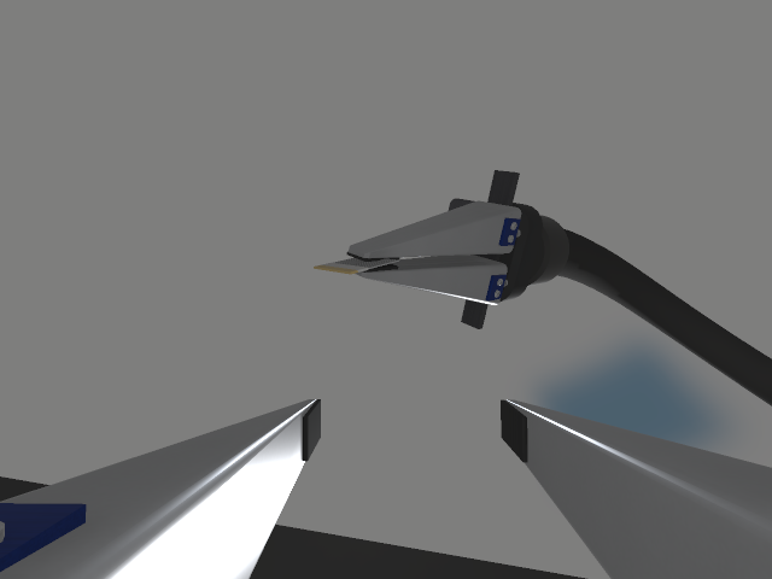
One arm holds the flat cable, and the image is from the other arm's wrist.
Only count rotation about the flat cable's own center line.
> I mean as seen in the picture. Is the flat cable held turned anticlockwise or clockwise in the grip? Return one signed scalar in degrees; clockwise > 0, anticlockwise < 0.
-11

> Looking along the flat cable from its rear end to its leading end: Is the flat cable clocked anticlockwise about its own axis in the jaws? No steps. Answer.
No

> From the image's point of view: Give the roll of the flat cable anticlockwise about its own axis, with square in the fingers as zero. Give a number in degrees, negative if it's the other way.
11
